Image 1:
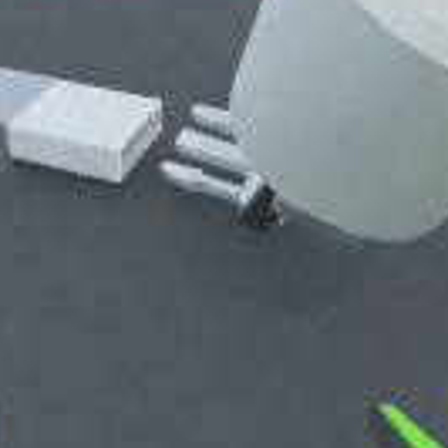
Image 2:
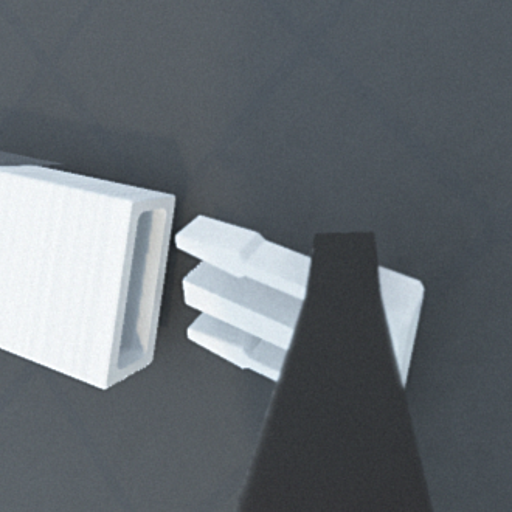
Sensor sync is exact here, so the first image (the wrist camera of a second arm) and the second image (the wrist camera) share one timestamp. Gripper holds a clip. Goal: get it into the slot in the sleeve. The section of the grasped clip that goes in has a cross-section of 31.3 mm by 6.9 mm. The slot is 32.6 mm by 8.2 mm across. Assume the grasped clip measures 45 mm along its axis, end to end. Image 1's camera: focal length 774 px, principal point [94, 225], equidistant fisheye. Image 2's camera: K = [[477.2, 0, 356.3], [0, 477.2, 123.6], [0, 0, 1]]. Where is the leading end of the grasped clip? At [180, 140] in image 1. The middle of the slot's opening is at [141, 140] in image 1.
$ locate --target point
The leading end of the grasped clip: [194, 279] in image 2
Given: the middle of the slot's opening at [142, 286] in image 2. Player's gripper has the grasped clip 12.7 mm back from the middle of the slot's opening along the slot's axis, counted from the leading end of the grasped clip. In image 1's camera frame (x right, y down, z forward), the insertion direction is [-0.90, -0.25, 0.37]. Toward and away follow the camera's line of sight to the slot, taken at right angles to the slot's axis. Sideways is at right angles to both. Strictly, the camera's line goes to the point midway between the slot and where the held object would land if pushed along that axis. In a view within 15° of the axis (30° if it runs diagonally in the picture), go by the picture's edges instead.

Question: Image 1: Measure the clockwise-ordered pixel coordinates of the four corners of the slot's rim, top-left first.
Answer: [159, 109], [159, 128], [122, 173], [122, 153]
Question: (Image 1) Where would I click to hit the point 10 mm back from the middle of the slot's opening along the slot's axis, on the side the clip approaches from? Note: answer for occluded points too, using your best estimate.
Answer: [168, 146]
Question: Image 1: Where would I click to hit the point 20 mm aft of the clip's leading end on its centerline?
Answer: [232, 157]
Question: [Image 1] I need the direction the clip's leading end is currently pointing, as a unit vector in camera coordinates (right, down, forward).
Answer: [-0.83, -0.32, 0.45]
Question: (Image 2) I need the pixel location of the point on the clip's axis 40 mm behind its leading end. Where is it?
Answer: [378, 360]
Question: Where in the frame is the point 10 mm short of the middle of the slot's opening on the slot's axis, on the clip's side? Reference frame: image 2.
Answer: [181, 298]
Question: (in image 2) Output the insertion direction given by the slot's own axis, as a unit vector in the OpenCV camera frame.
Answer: [-0.94, -0.12, 0.33]
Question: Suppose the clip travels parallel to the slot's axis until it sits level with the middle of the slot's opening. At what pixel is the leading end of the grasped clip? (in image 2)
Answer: [144, 265]
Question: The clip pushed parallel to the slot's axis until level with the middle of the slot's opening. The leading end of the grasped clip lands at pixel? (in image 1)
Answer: [146, 133]
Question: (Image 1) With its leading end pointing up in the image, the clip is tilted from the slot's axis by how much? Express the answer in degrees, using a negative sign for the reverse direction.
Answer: 5
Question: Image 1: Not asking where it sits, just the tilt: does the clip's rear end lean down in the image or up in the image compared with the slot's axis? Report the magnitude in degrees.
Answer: Down, 5°
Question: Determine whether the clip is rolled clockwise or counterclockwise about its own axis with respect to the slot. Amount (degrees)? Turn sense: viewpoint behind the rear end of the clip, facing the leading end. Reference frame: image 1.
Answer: Counterclockwise, 28°
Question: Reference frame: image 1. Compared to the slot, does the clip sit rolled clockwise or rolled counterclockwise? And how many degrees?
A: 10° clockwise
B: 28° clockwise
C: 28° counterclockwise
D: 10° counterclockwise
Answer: C
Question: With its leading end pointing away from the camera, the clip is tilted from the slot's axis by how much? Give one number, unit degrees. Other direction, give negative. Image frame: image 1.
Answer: 6
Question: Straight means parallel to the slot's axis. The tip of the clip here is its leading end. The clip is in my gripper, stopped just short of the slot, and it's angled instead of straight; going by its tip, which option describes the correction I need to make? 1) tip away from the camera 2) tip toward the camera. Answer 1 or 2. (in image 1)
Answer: 2
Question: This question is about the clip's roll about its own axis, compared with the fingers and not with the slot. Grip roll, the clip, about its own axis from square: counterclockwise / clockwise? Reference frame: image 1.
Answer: Counterclockwise
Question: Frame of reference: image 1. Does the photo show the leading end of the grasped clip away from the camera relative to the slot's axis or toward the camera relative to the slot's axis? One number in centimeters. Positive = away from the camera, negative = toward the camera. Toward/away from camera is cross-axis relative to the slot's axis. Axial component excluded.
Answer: 0.37
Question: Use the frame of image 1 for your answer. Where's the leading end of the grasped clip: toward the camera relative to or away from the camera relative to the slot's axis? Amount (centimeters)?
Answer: Away, 0.37 cm
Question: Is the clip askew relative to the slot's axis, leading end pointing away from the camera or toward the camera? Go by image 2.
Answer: Toward
